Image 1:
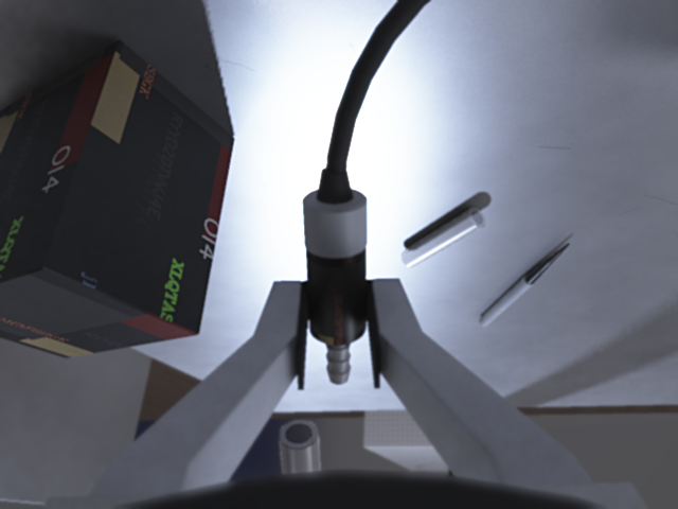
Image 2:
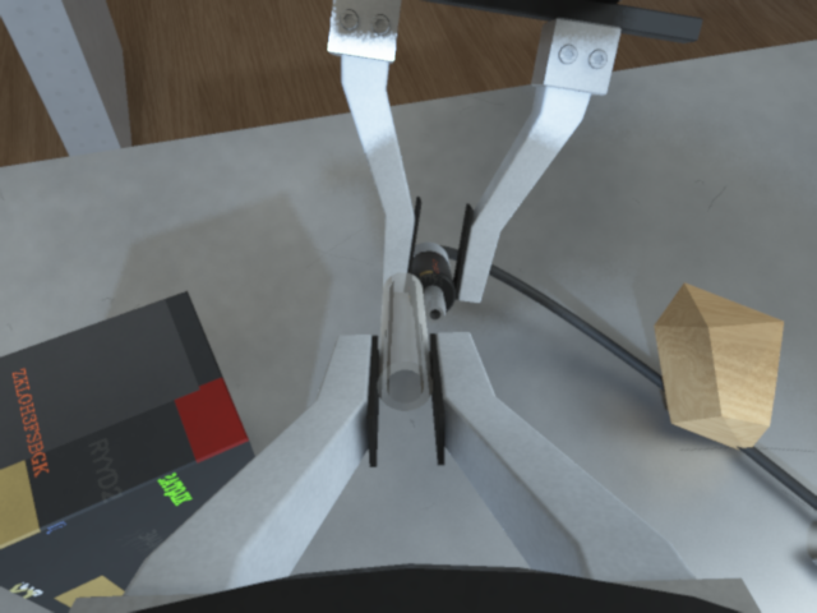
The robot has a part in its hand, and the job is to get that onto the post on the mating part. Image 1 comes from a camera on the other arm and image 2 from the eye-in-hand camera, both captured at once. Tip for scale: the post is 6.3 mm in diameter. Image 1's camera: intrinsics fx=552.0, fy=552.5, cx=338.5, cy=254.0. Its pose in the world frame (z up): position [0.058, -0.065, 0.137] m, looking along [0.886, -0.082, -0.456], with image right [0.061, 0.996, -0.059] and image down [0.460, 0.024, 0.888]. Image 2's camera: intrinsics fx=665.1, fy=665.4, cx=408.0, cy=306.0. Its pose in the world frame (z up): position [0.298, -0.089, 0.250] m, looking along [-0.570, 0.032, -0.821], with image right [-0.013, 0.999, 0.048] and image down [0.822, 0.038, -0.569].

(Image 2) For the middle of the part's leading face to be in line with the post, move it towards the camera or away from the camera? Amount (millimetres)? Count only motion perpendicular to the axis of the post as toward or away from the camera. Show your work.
Image 2: leading end at (402, 290), post at (435, 314)
Image 1: leading end at (298, 433), post at (338, 378)
Let g be the gap along the axis, d the offset away from image 2's camera, and s the offset to the right in image 2
s ≈ -7.9 mm
In image 2 it looks -7.1 mm out along the axis: 0.37 g + 0.93 d + 0.06 s = -7.1
In image 1 it looks 13.1 mm out along the axis: 0.76 g - 0.63 d + 0.15 s = 13.1
Solving: g = 9.7 mm, d = -11.0 mm
Final answer: away, 11.0 mm
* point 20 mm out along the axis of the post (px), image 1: (340, 435)
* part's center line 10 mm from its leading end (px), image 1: (300, 462)
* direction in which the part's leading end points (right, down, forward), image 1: [-0.02, -0.88, -0.47]
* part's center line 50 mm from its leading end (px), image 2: (405, 382)
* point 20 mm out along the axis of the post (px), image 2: (439, 344)
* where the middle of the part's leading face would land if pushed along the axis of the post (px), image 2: (402, 278)
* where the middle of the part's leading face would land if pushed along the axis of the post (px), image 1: (296, 403)
